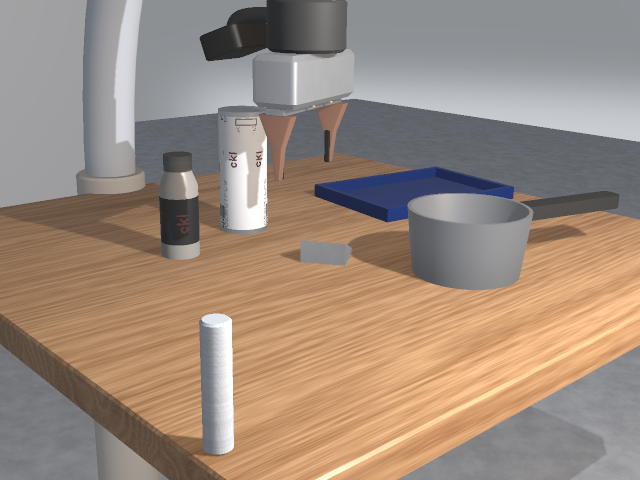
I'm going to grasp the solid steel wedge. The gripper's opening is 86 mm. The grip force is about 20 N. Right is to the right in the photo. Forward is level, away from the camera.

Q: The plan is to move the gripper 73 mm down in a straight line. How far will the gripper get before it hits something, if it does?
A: All the way
